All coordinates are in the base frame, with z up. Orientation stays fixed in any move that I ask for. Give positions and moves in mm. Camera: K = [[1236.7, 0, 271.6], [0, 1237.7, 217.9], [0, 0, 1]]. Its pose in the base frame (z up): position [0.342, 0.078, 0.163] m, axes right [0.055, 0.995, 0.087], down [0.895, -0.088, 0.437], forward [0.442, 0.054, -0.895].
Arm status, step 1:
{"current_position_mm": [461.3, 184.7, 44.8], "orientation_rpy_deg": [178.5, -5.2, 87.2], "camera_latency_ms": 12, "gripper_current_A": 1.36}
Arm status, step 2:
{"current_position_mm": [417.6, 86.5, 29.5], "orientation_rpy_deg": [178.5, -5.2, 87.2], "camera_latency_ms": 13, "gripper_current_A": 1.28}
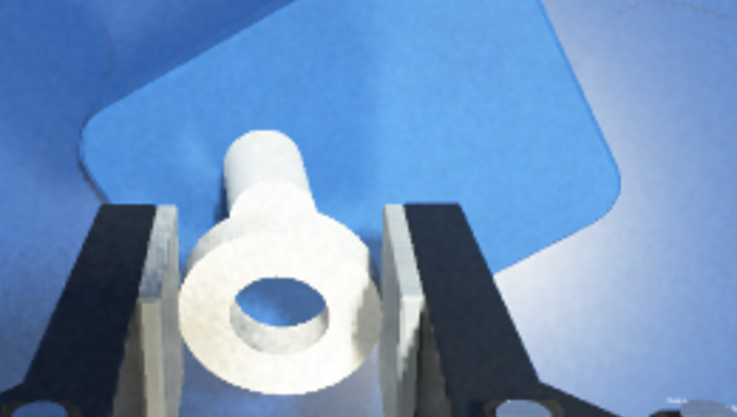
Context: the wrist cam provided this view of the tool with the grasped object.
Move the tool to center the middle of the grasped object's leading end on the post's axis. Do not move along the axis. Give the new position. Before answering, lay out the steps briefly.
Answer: Now at [417.6, 86.5, 29.5]
Move by [-7.6, -0.2, 0.0]
x: 417.6 - 7.6 = 410.0
y: 86.5 - 0.2 = 86.3
z: 29.5 + 0.0 = 29.5
=> [410.0, 86.3, 29.5]
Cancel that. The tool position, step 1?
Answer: [461.3, 184.7, 44.8]
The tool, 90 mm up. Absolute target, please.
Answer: [417.6, 86.5, 119.5]
